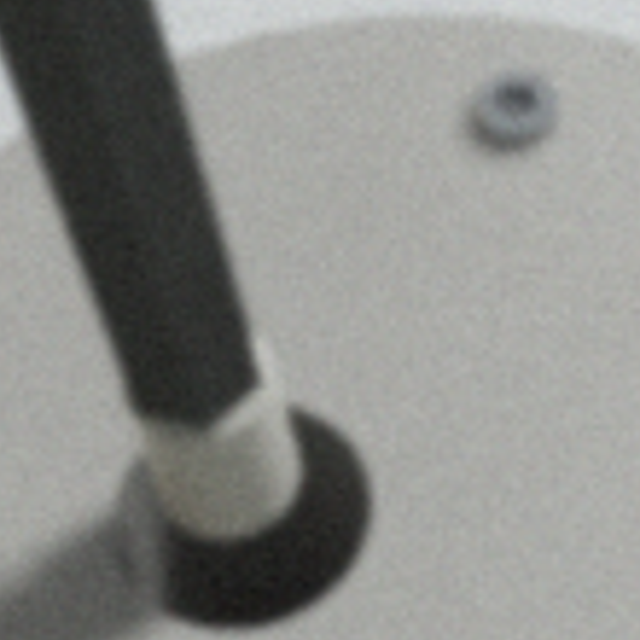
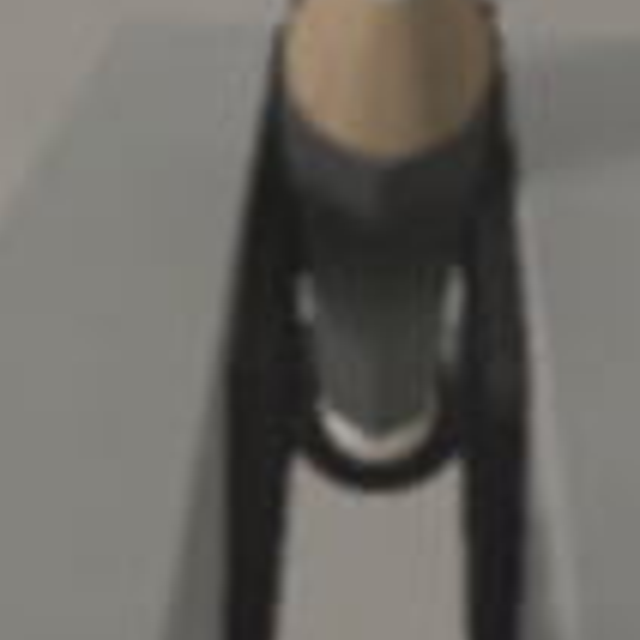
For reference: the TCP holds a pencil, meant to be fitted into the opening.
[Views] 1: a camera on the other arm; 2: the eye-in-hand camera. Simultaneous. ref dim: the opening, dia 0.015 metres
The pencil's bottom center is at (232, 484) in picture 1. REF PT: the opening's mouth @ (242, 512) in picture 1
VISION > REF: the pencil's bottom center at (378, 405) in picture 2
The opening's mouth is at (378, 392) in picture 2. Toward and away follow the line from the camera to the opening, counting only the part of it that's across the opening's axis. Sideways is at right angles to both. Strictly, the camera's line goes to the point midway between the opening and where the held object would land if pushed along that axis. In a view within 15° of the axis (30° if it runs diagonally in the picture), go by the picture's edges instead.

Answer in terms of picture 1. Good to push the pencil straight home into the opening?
Yes. It's lined up and straight, so guide it straight in.
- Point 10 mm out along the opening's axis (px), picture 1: (213, 427)
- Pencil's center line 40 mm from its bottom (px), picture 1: (90, 60)
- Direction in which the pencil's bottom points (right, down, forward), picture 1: [0.00, 0.51, 0.86]
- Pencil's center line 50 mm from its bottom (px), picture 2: (381, 313)
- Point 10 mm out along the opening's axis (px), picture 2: (378, 377)
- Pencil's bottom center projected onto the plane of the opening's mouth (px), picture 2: (378, 407)
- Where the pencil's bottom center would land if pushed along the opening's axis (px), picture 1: (236, 497)
